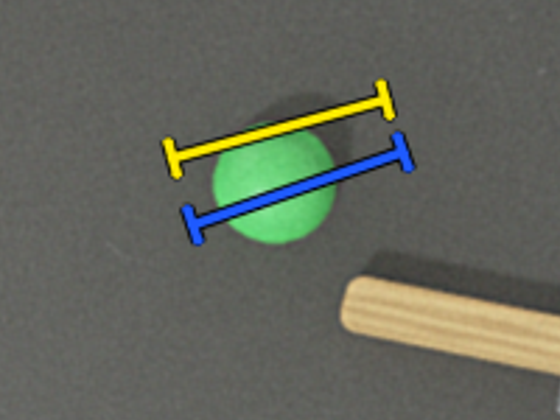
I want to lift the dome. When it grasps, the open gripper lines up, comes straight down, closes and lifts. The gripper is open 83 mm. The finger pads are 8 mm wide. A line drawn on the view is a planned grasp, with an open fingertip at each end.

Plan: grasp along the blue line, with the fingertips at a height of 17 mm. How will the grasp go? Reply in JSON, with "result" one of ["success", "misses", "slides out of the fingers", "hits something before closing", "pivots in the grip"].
{"result": "slides out of the fingers"}
